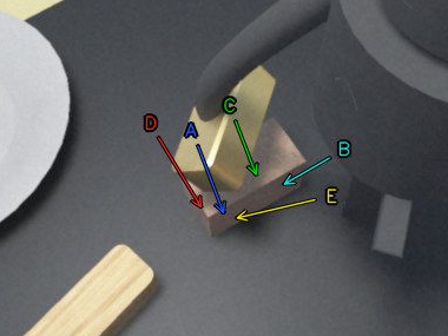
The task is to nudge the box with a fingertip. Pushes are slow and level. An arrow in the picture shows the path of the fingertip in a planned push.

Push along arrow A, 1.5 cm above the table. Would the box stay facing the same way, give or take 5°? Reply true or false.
false
